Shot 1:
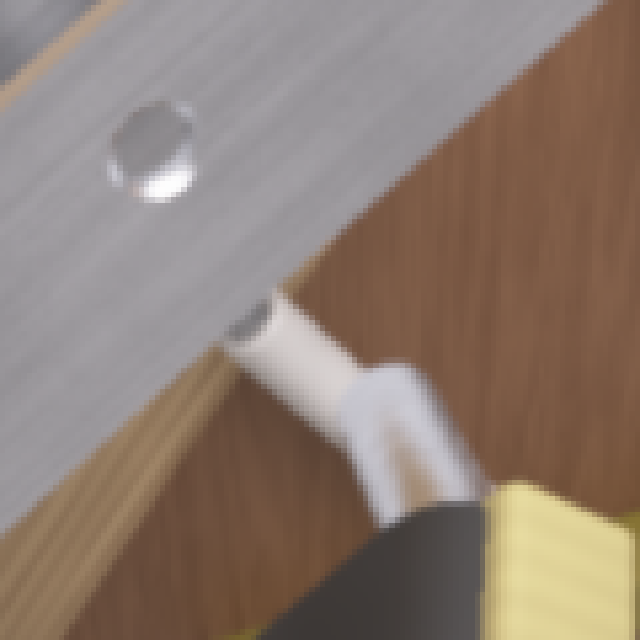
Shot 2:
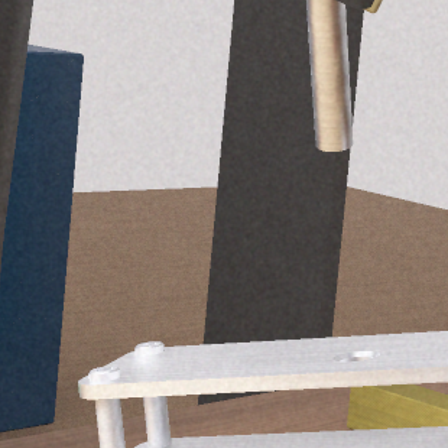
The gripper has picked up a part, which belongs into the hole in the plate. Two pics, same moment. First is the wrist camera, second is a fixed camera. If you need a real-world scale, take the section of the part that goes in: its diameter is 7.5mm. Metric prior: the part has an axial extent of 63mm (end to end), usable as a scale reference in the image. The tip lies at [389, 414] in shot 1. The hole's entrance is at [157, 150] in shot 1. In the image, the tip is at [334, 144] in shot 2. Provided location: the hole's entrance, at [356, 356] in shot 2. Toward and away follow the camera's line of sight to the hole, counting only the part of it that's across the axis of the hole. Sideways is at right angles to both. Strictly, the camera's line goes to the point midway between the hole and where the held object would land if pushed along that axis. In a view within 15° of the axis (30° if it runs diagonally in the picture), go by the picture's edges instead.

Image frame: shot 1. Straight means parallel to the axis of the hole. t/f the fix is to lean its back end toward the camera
false
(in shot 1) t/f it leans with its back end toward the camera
true
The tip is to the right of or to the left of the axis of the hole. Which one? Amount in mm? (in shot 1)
0 mm
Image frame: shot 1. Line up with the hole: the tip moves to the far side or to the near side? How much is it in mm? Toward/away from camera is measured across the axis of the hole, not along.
0 mm
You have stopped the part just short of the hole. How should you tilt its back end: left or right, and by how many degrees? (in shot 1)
Right, 7.6°
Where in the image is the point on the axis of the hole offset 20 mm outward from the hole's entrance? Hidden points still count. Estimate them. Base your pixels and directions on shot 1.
[251, 258]
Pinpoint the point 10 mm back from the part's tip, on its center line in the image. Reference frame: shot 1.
[419, 478]
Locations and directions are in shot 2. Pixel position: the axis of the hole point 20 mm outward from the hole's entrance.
[346, 257]
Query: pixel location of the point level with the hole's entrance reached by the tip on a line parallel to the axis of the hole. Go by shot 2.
[356, 356]
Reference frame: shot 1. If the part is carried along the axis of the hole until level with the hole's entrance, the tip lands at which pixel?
[157, 150]
